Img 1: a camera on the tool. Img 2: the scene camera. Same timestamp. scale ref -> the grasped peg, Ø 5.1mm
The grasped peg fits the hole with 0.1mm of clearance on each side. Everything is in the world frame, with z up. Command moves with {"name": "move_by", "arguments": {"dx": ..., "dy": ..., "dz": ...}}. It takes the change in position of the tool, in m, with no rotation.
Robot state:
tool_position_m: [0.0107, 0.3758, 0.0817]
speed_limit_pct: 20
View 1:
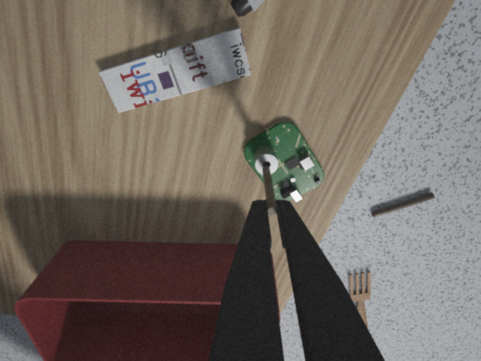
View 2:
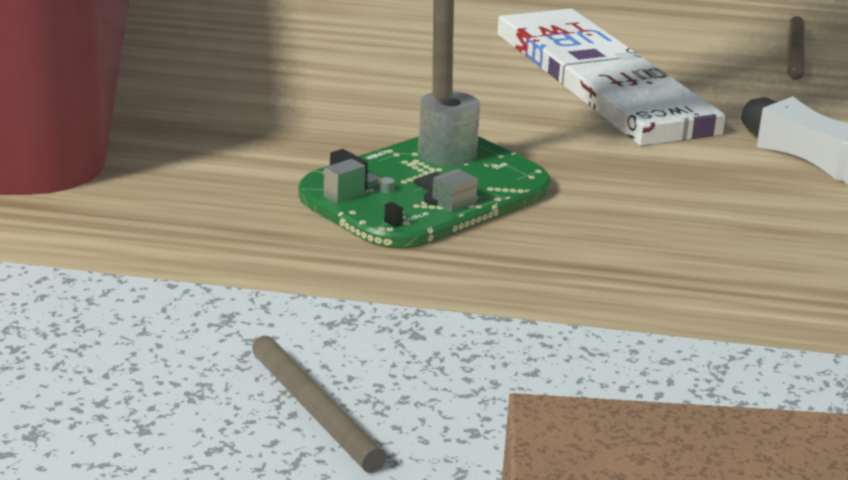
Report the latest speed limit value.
20%

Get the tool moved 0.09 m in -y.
{"name": "move_by", "arguments": {"dx": 0.0000, "dy": -0.0900, "dz": 0.0000}}

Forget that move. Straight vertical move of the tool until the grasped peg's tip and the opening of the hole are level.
{"name": "move_by", "arguments": {"dx": 0.0000, "dy": 0.0000, "dz": -0.0002}}
